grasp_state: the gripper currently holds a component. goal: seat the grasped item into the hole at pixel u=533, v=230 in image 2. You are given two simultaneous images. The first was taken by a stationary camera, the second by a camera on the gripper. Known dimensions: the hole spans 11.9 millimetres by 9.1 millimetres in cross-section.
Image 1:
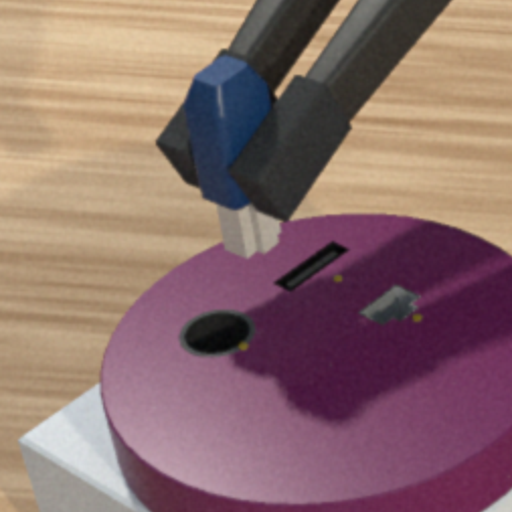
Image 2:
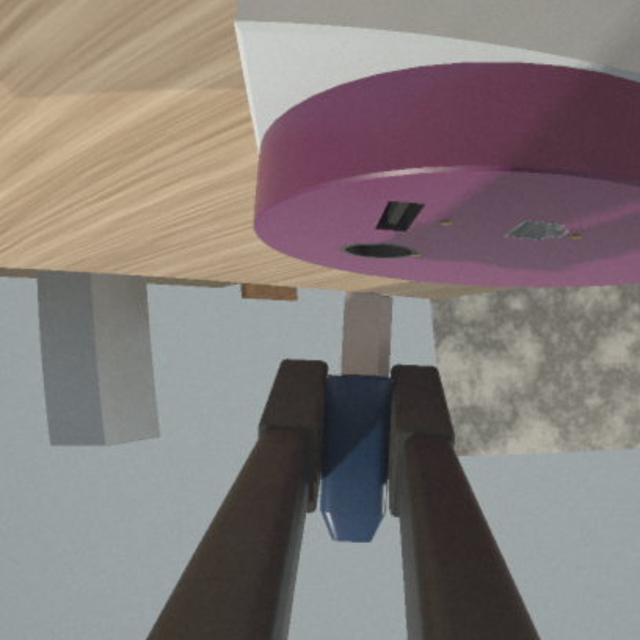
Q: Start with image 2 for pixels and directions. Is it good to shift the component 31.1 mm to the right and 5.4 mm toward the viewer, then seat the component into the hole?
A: Not yet. Twist the component 5 deg clockwise, as seen from its rear end. Then make that move, and guide it straight in.

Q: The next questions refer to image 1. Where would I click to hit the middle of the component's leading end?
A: (253, 241)

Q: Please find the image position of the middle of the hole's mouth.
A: (389, 304)

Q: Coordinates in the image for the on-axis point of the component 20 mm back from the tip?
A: (239, 168)

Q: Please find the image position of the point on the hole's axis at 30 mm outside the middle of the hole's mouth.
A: (374, 197)

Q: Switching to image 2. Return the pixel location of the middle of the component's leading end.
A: (363, 296)

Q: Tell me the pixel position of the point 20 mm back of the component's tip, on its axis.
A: (357, 402)

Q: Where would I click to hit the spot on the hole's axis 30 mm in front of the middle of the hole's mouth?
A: (529, 397)

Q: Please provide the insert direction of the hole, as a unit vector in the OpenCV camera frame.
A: [0.05, -1.00, 0.03]

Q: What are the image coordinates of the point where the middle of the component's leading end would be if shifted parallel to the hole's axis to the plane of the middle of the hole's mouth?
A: (366, 231)

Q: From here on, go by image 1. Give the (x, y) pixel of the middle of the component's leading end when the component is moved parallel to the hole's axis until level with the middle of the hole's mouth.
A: (261, 285)
